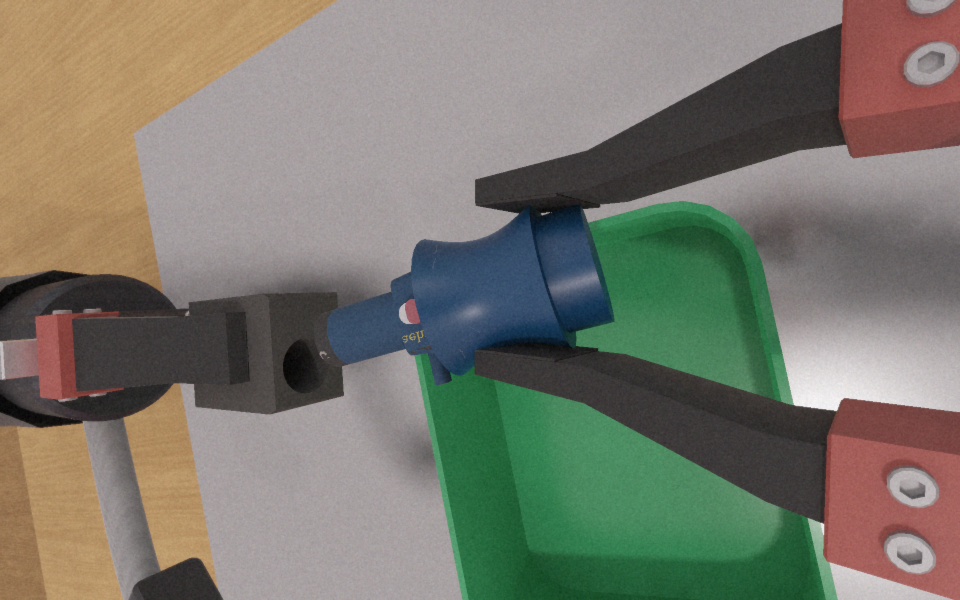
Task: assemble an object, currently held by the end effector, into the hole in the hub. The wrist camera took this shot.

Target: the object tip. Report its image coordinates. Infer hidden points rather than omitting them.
(331, 339)
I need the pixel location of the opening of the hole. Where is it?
(306, 365)
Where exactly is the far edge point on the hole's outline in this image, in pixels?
(328, 364)
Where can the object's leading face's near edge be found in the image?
(314, 337)
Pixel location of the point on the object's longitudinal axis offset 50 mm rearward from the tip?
(515, 286)
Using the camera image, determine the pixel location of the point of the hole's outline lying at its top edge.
(307, 337)
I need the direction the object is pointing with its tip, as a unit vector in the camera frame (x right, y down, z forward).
[-0.92, 0.27, 0.29]
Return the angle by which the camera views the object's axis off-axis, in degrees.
56°
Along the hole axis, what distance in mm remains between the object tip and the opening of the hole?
15.4 mm
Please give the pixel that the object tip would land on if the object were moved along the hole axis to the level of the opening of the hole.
(292, 341)
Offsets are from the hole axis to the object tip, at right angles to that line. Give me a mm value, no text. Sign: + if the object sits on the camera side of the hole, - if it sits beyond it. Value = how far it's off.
4.8
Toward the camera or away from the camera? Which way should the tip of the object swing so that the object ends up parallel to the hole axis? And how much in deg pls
away, 14°
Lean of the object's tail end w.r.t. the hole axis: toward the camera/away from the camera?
away
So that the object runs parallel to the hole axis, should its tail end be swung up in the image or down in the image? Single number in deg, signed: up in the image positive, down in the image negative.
-13
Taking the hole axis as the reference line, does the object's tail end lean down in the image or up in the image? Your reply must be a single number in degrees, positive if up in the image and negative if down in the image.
+13
